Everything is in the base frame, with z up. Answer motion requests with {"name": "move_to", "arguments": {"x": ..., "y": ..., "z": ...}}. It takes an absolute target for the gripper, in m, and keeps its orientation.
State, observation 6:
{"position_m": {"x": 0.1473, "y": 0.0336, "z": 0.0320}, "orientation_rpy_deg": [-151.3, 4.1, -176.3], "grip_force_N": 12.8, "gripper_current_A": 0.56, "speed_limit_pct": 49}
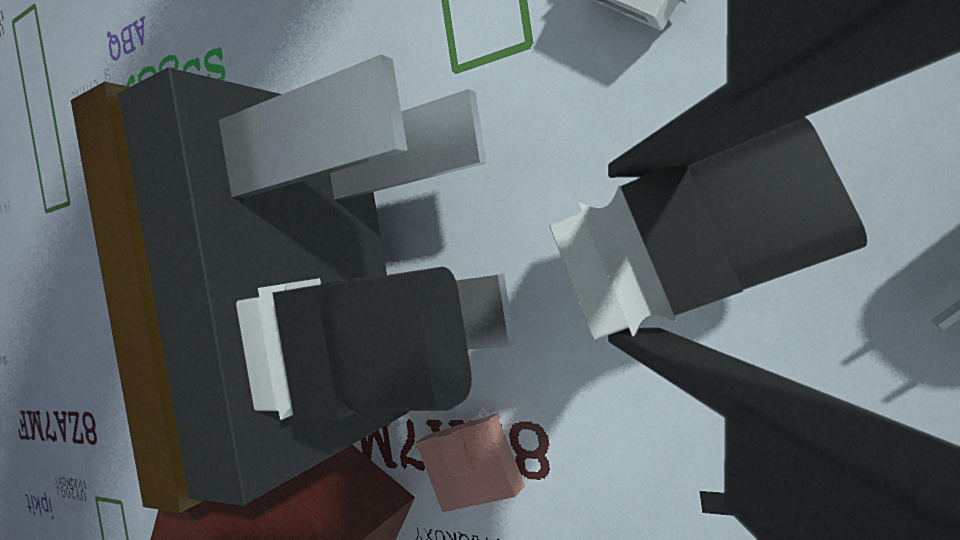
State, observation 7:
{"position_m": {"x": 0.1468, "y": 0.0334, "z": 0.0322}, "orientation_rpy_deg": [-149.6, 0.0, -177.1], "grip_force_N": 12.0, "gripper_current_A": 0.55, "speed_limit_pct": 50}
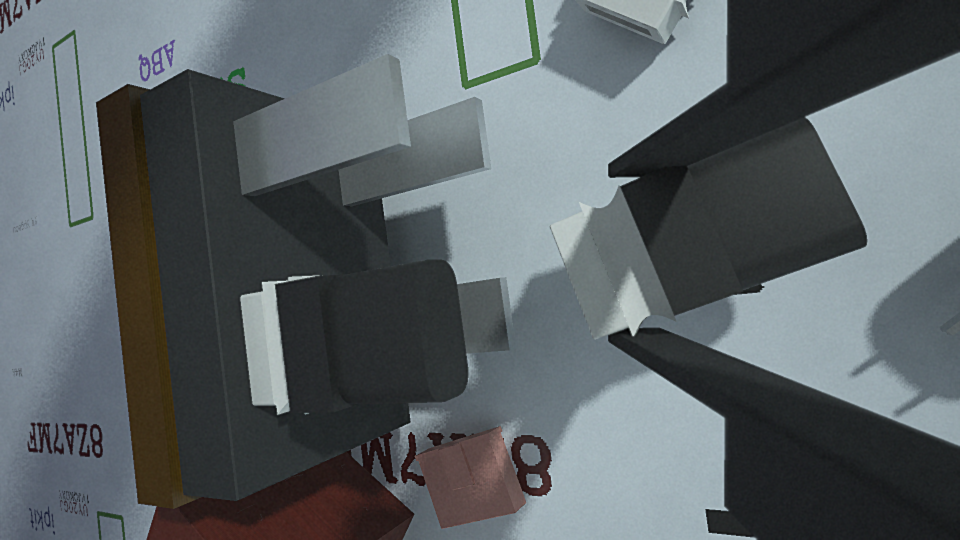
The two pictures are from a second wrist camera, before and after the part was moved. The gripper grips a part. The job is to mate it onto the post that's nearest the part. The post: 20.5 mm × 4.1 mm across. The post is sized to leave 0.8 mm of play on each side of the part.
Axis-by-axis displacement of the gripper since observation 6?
{"x": -0.0005, "y": -0.0002, "z": 0.0002}
